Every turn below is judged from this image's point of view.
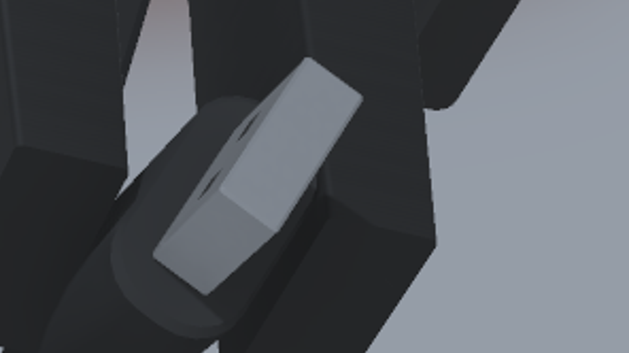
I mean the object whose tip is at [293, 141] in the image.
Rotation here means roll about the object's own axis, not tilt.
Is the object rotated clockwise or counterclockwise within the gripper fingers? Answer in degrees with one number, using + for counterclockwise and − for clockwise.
-27
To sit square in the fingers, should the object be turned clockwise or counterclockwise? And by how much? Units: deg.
counterclockwise, 27°
